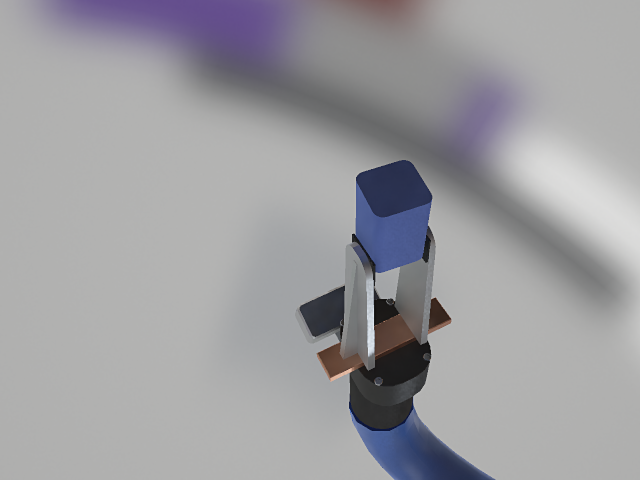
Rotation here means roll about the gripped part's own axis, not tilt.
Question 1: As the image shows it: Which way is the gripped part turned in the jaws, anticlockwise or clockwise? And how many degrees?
6° clockwise
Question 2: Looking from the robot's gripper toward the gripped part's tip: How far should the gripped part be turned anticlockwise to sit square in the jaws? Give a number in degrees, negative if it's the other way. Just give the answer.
-6
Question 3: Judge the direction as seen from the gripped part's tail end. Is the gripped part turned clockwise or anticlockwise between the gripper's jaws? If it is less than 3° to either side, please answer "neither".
Anticlockwise
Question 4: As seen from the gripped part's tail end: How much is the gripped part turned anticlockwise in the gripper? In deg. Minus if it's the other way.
6
